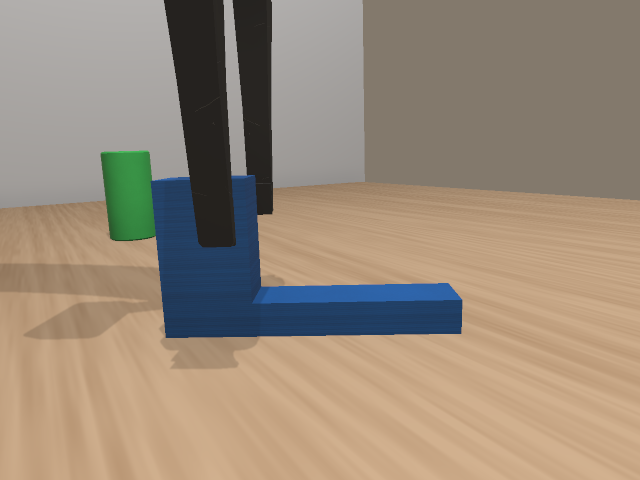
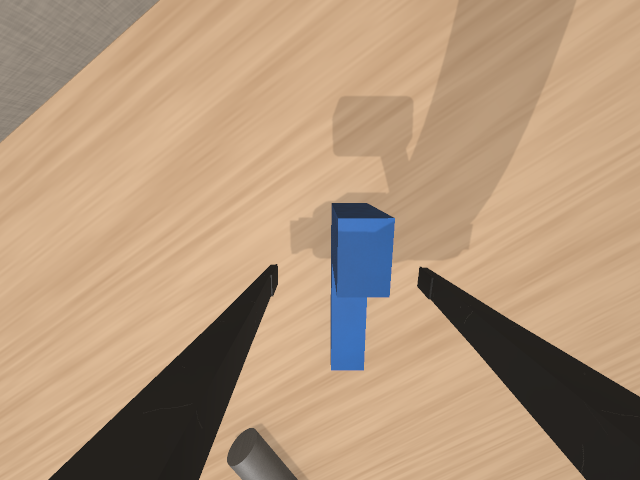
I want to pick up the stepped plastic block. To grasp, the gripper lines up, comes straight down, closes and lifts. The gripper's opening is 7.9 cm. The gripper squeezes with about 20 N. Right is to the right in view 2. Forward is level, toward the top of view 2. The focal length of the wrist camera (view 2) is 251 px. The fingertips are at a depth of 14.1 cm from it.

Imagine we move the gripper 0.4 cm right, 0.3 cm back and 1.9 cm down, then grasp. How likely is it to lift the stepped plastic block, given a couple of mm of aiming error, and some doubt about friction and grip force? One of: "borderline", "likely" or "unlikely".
likely
